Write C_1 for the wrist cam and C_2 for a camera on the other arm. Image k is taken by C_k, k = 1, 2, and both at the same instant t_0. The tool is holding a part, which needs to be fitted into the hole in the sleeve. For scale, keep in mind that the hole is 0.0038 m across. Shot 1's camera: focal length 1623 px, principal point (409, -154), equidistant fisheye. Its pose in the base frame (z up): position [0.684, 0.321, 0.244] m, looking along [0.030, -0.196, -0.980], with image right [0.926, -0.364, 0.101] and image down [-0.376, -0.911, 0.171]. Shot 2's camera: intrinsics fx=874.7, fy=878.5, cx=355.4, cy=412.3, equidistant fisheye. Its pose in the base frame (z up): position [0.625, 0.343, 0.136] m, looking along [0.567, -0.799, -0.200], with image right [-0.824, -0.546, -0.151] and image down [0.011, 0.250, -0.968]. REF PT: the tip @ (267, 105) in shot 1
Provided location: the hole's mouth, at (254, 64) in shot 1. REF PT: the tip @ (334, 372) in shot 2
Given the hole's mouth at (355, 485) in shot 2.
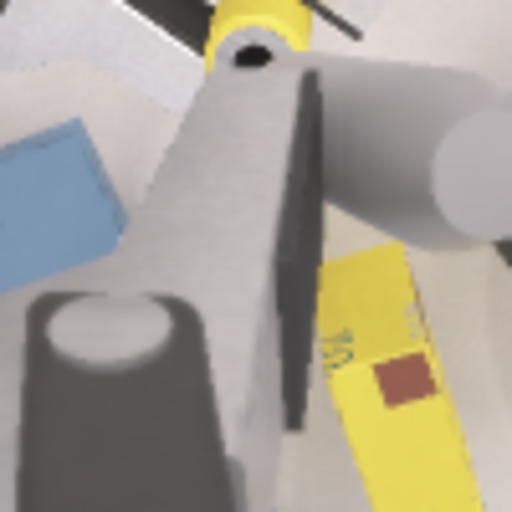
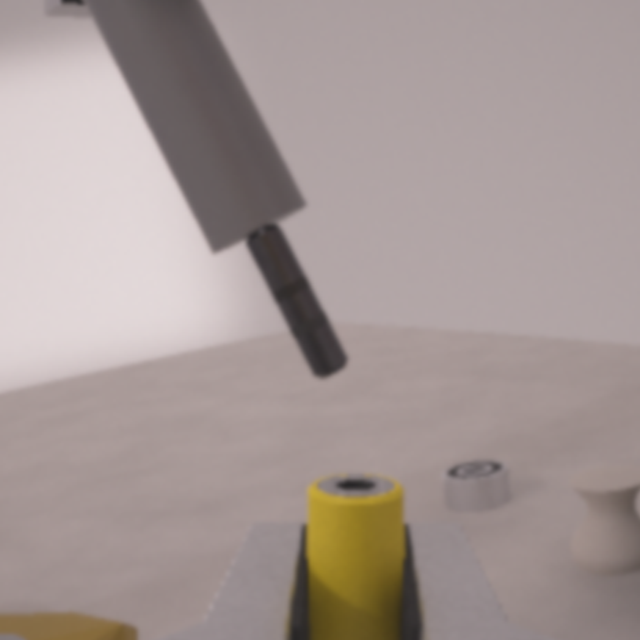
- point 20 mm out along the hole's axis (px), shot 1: (233, 178)
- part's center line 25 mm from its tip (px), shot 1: (342, 128)
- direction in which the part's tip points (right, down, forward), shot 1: [-0.27, 0.10, 0.96]
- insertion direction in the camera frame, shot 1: [-0.01, -0.29, 0.96]
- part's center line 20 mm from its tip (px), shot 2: (228, 168)
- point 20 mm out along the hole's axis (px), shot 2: (355, 258)
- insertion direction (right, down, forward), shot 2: [0.00, 0.98, 0.21]
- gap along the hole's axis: 10.0 mm
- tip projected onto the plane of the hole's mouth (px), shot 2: (334, 482)
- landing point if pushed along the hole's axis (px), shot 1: (276, 52)
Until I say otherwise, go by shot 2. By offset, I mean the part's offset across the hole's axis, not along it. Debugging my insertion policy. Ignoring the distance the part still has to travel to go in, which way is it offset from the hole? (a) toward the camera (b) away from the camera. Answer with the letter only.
b
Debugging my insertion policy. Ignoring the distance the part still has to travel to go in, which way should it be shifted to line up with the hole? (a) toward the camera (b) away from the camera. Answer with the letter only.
a
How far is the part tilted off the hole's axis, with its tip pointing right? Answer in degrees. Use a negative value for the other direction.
27
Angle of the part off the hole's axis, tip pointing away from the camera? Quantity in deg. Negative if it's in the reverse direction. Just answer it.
0
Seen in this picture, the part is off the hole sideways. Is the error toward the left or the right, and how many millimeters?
Toward the left, 1.9 mm
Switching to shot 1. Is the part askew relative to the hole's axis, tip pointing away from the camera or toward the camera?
away
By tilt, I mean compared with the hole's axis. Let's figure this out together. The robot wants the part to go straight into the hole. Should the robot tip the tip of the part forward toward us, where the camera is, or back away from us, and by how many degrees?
Forward toward us, 25 degrees.
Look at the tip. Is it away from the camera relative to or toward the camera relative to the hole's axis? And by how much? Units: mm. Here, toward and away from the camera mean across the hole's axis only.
toward, 1.4 mm
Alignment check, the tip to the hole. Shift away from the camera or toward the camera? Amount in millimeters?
away, 1.4 mm
